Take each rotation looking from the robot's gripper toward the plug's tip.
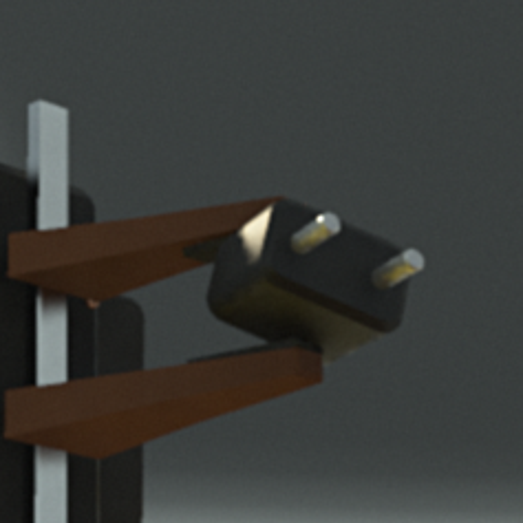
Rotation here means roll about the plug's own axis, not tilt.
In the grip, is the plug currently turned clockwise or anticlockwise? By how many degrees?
17° anticlockwise

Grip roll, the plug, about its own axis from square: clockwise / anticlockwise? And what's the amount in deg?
17° anticlockwise
